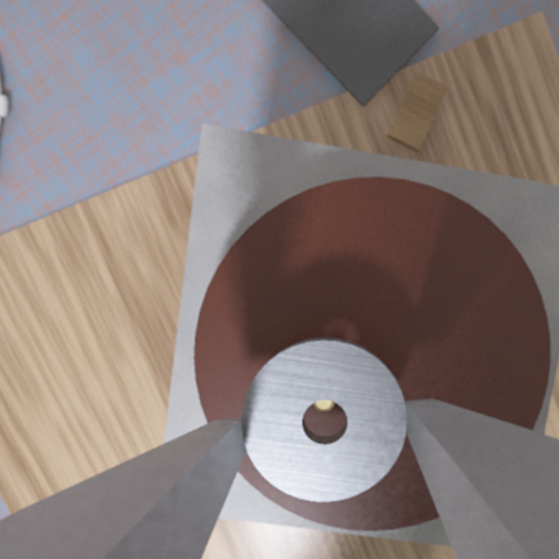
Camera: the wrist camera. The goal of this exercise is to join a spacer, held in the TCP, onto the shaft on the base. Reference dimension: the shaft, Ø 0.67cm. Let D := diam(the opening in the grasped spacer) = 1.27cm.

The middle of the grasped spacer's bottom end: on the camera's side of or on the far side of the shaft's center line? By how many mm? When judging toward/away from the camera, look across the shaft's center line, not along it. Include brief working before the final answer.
Leading end at (325, 415), shaft at (323, 401)
Gap along the axis ≈ 1.5 mm
Pushed straight on, it lands at (325, 413)
Its miss has a component of 12.1 px away from the camera
Scale that way ≈ 3.34 px/mm
Offset = 12.1 / 3.34 = 3.6 mm
Final answer: Far side, 3.6 mm
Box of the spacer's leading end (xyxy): [246, 337, 403, 490]
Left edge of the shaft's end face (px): (315, 400)
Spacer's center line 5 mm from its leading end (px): (325, 420)
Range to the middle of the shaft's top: 13.1 cm
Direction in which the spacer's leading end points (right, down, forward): [-0.05, -0.10, 0.99]
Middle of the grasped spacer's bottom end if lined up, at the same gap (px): (323, 402)
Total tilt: 0°
